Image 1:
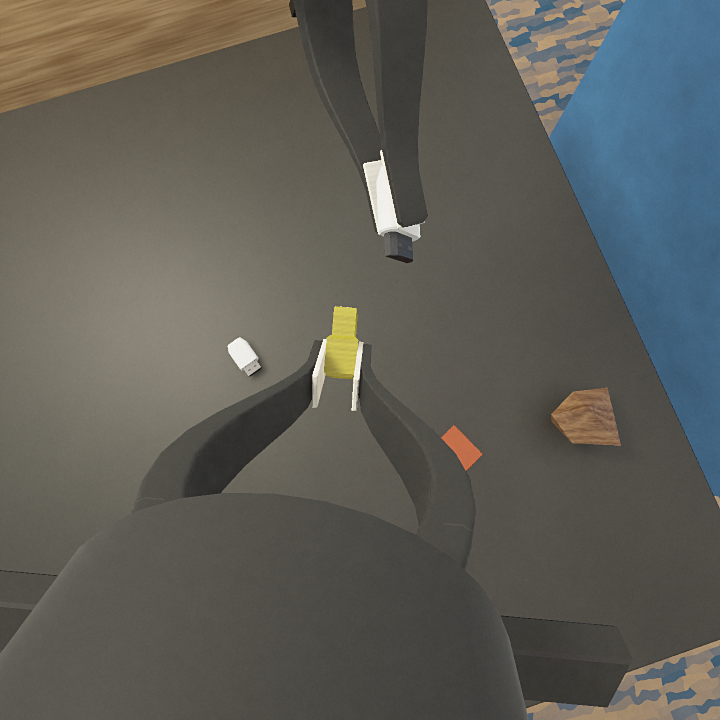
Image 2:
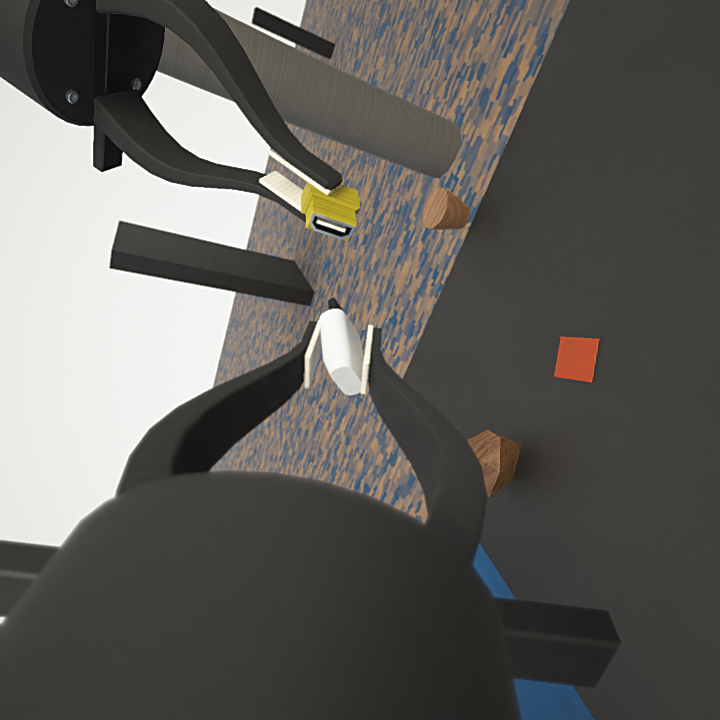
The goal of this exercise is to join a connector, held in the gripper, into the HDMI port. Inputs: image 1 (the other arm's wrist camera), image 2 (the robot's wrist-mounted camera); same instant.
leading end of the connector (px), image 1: (401, 258)

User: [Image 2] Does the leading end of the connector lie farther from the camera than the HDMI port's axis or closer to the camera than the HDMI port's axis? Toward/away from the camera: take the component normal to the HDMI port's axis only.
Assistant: farther

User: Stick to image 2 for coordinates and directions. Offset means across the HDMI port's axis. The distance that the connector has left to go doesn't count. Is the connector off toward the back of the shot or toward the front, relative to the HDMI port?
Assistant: Toward the back
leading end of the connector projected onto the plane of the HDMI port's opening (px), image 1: (396, 319)
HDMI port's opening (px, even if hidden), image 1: (346, 311)
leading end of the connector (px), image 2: (337, 312)
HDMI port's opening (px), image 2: (331, 227)
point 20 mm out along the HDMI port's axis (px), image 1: (351, 257)
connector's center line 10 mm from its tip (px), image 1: (399, 233)

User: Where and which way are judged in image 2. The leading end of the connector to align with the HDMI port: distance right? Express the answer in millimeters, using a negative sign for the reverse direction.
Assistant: -0.5

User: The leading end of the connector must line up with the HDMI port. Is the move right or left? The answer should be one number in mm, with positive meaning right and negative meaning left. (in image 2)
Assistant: -0.5
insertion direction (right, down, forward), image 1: [-0.08, 0.99, -0.07]
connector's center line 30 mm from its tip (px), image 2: (345, 369)
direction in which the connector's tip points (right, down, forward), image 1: [0.04, 1.00, -0.08]
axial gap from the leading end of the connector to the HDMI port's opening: 23.5 mm

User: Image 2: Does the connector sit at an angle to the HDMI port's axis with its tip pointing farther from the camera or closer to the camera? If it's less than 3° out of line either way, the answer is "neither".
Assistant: farther
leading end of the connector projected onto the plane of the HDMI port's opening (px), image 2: (335, 270)
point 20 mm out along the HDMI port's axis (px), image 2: (333, 262)

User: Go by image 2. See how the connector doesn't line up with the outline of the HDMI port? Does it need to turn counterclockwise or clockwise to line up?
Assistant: counterclockwise

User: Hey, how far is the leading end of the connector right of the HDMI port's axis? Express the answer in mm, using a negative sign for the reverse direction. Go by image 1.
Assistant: 18.6

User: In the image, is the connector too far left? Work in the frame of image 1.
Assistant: No

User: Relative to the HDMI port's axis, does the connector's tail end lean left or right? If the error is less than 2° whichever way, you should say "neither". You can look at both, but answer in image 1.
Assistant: left

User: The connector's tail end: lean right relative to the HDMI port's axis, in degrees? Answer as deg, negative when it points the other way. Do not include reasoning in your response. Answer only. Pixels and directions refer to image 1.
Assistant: -7
